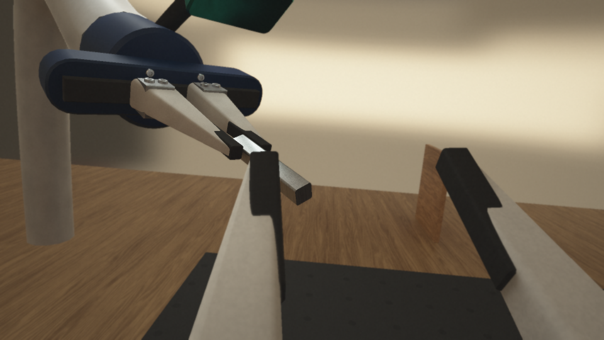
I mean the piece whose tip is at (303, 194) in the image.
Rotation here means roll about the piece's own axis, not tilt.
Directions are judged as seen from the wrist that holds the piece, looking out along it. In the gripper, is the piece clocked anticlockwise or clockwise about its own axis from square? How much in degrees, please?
22 degrees clockwise
